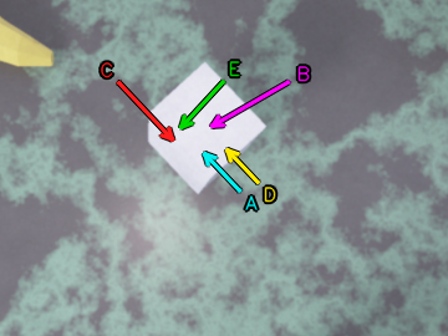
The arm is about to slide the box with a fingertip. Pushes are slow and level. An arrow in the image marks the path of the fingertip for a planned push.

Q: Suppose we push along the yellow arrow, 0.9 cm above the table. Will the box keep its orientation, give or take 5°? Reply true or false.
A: false
